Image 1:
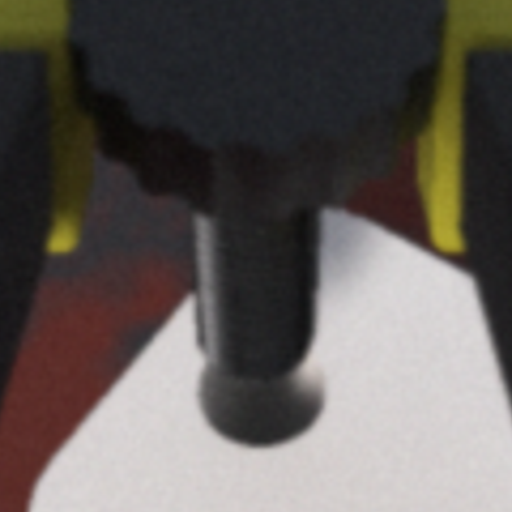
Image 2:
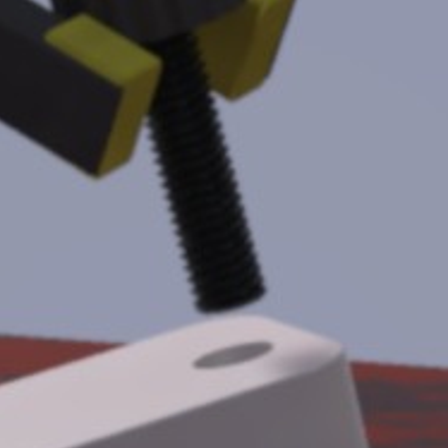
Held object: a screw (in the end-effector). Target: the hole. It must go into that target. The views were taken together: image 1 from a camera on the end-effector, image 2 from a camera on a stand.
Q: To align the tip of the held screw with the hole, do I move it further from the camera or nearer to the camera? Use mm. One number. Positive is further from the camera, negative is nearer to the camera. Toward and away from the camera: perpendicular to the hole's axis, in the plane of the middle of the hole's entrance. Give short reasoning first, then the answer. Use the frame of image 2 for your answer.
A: Image 2: leading end at (231, 301), hole at (233, 355)
Image 1: leading end at (255, 334), hole at (262, 389)
Let g be the gap along the axis, d the offset away from image 2's camera, and s the offset to the right in image 2
s ≈ 1.7 mm
In image 2 it looks 8.1 mm out along the axis: 0.97 g + 0.23 d = 8.1
In image 1 it looks 0.0 mm across the axis (right is positive): -0.86 d - 0.51 s = 0.0
Solving: g = 8.6 mm, d = -1.0 mm
Answer: 1.0
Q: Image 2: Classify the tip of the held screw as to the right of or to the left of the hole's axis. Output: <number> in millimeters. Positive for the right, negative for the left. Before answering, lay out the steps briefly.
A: Leading end at (231, 301), hole at (233, 355)
Gap along the axis ≈ 8.5 mm
Pushed straight in, it lands at (244, 354)
Its miss has a component of 10.7 px to the right
Scale that way ≈ 6.43 px/mm
Offset = 10.7 / 6.43 = 1.7 mm
Answer: 1.7
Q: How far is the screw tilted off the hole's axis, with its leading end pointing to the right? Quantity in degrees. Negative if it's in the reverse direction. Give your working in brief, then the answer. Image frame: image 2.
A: Leading end at (231, 301)
30 mm back along its center line: (180, 116)
If it were straight, that would be at (186, 113)
The difference has a component of 6.3 px to the left
At about 6.6 px/mm, that's 6.3 / 6.6 = 1.0 mm
Its tail end leans asin(1.0 / 30) = 2° that way, so its leading end points to the right
Answer: 2
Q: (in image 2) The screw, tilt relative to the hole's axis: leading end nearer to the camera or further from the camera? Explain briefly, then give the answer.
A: If it were straight, the screw would be seen about 78° from end-on
It's seen about 75° from end-on
Its tail end leans 78 - 75 = 3° nearer to the camera, so its leading end points further from the camera
Answer: Further
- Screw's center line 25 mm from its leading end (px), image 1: (255, 199)
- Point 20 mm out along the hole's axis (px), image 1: (251, 294)
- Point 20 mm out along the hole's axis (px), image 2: (203, 232)
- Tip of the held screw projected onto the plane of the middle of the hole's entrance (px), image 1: (260, 373)
